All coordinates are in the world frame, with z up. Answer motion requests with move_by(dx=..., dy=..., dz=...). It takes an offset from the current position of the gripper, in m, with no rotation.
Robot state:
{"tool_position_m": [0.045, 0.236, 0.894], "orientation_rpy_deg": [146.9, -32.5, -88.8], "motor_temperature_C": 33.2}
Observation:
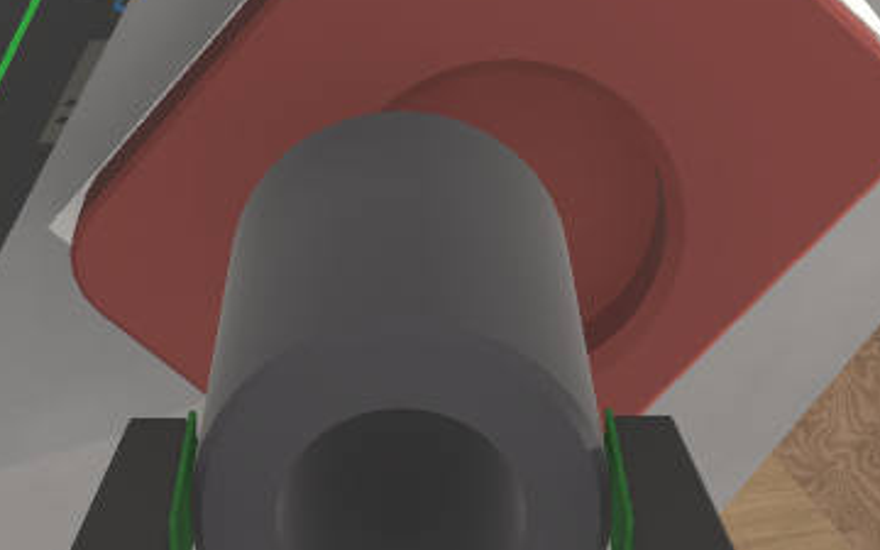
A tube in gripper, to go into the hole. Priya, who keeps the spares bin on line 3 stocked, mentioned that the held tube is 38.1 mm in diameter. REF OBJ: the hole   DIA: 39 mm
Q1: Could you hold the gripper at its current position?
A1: move_by(dx=0.000, dy=0.000, dz=0.000)
